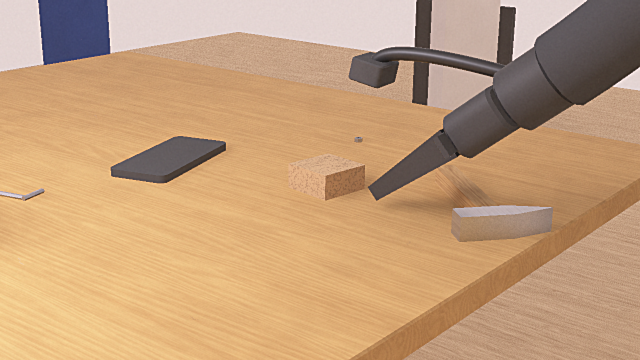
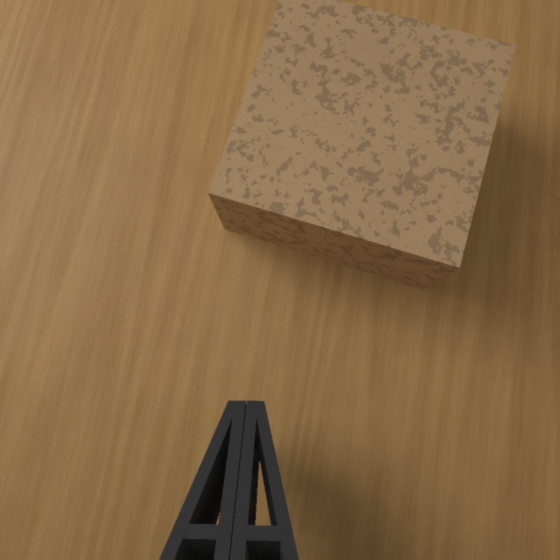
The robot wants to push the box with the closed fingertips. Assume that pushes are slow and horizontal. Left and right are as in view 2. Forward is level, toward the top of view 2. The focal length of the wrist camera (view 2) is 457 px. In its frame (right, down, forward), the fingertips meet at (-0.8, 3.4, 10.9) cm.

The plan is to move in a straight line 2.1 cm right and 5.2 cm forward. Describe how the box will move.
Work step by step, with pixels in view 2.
The push goes from (248, 422) to (330, 213).
In view 2, it goes mostly up.
The center of mass is at (357, 145).
The push's line passes through the center of mass.
Pushing up, through the center of mass, slides it with almost no turn.
Answer: It slides along with almost no turn.

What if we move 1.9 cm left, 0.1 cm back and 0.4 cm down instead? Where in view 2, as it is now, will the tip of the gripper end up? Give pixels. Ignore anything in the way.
(174, 424)

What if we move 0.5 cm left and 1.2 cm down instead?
(233, 417)

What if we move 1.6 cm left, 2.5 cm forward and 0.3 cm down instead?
(189, 317)
